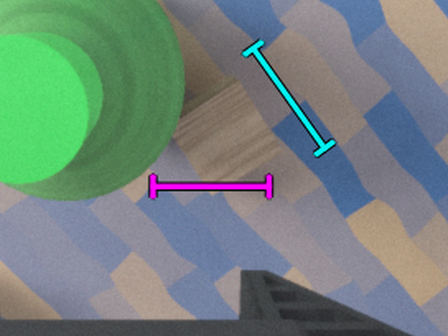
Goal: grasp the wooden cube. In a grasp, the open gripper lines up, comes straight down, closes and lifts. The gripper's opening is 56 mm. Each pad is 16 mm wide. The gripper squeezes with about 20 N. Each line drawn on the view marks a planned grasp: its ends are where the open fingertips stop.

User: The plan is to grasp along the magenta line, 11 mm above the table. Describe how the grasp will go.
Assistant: A finger catches its edge, and pushes it aside.
